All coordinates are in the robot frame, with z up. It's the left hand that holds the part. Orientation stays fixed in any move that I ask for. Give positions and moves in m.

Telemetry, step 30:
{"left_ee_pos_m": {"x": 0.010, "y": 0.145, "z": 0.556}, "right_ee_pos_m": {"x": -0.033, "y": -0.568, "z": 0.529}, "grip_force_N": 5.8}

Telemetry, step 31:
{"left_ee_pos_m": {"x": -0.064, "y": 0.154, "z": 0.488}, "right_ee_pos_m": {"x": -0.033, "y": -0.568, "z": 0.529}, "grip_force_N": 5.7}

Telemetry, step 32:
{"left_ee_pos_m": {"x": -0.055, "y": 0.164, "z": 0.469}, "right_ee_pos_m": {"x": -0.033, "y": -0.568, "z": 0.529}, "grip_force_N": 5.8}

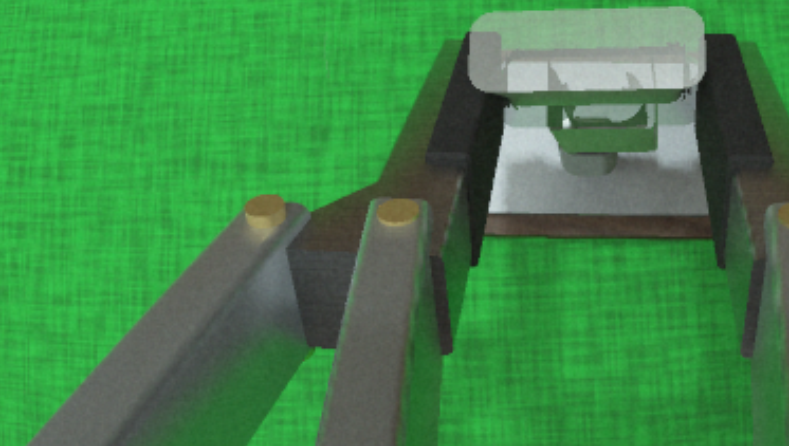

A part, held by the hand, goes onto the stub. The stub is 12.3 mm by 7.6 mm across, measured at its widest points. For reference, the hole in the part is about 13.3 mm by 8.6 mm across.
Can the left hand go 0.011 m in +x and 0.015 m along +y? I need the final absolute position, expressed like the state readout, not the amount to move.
{"x": -0.044, "y": 0.179, "z": 0.469}

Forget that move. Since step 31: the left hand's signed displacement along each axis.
{"x": 0.009, "y": 0.010, "z": -0.019}

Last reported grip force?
5.8 N
